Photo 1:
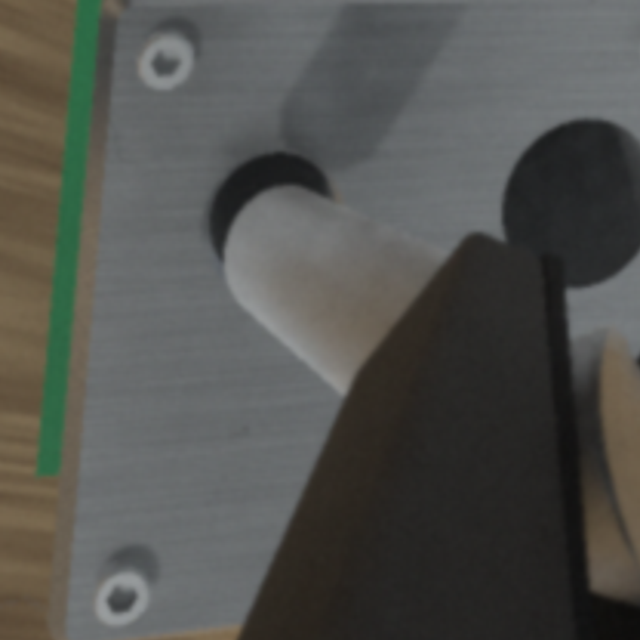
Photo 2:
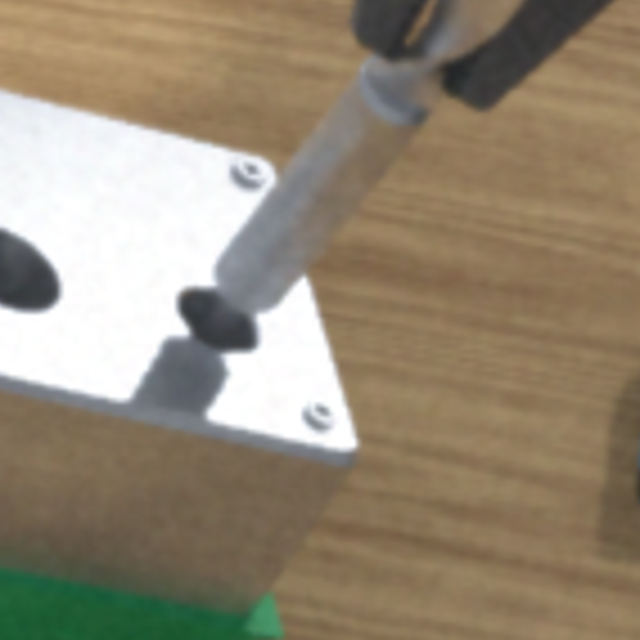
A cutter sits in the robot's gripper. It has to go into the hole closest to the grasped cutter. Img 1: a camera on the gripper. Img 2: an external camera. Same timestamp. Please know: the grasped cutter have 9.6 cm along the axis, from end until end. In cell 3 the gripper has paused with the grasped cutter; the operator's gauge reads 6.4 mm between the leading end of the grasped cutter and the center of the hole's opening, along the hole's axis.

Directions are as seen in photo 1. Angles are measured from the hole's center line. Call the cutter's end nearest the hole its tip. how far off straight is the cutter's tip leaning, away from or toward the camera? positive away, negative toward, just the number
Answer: +14.9°

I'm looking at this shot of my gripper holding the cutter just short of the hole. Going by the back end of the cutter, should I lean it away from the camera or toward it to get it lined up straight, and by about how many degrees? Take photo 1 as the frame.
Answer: Away from the camera, 14.9°

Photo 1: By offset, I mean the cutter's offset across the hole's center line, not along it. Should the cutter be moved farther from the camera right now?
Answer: Yes

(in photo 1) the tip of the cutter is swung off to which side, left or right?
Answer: left
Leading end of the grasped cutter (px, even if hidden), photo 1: (280, 249)
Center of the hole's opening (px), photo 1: (273, 219)
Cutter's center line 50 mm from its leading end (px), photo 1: (547, 421)
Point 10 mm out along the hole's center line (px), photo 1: (285, 282)
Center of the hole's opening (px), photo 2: (218, 319)
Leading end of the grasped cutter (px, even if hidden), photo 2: (246, 284)
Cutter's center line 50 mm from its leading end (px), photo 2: (427, 52)
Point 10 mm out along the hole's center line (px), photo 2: (258, 257)
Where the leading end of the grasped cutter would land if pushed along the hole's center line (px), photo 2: (220, 323)
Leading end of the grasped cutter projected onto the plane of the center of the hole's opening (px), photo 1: (272, 211)
